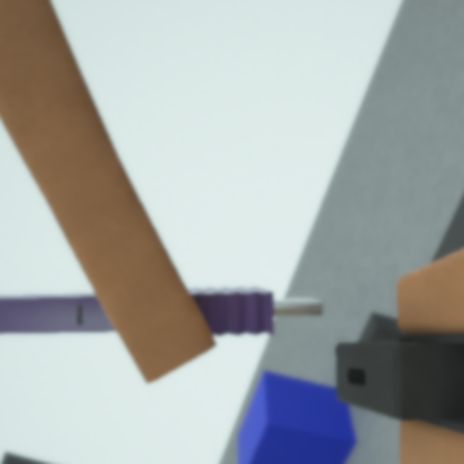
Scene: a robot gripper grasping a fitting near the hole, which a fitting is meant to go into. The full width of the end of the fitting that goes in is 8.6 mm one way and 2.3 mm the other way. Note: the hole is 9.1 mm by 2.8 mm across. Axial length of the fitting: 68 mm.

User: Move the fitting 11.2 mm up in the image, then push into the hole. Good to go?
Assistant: No. That move goes the wrong way. Tilt the fitting's tail end 2 degrees towards the camera, pivoting on its tip. Turn it 7 degrees counterclockwise, as seen from its tail end. Move the fitting 11.2 mm down in the image. Then slide it straight in.
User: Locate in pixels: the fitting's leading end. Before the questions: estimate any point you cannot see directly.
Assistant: [316, 307]
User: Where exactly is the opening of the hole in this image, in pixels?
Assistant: [356, 376]
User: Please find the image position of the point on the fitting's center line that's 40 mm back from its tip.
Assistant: [57, 312]
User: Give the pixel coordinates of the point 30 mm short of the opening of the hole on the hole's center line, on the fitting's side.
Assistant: [165, 384]
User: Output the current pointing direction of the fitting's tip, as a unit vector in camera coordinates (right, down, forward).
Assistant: [0.98, -0.02, 0.19]
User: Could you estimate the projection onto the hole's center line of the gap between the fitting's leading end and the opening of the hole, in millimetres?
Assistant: 6.2 mm
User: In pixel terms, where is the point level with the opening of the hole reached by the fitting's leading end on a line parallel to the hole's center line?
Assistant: [354, 306]
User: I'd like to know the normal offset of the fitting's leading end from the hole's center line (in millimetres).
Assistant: 11.2 mm
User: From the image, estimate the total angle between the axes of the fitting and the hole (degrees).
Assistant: 2 degrees
